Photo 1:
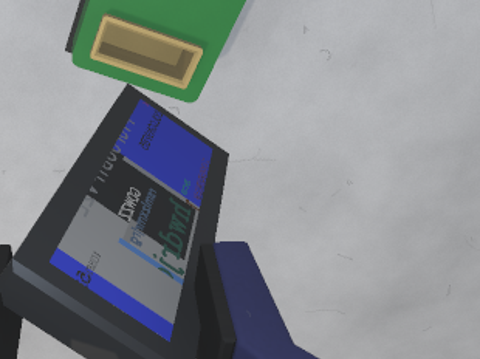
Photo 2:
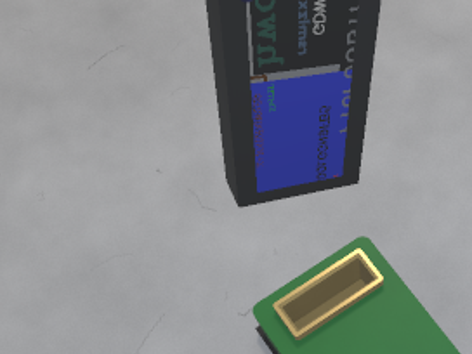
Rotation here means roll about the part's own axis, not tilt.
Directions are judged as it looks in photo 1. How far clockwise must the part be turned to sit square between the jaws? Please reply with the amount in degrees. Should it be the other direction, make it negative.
-32

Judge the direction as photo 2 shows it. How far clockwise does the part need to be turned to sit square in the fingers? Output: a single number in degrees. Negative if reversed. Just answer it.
-32
